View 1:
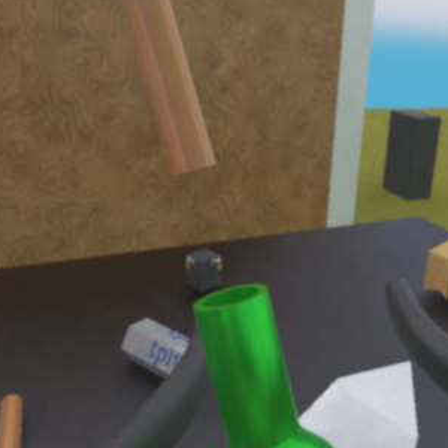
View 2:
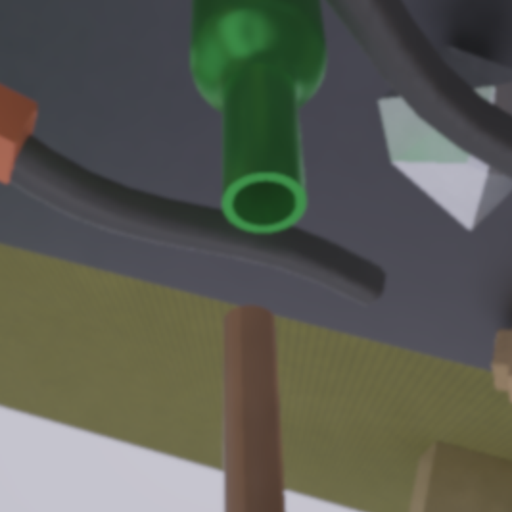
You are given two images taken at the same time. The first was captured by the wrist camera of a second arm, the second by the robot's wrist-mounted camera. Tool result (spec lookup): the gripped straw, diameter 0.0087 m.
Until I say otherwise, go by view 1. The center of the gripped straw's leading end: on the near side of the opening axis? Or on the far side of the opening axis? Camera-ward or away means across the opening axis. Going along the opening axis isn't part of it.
Near side
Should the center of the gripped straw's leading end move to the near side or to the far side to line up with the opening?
Far side
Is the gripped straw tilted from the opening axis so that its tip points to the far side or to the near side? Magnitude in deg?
0 deg
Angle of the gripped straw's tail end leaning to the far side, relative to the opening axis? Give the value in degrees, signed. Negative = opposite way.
0
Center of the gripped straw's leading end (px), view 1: x=194, y=169
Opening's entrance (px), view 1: x=230, y=296
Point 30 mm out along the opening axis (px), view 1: x=196, y=157
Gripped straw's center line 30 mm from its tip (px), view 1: x=150, y=17
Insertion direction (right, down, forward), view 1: [0.21, 0.97, 0.13]
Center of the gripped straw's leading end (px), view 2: x=249, y=321
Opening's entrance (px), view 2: x=264, y=204
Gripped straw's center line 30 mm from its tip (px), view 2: x=254, y=494
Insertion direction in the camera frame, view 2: [-0.02, -0.86, 0.51]
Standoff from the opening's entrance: 27.8 mm
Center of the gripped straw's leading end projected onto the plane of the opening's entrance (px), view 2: x=246, y=197
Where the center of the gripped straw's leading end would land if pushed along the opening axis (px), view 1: x=227, y=302
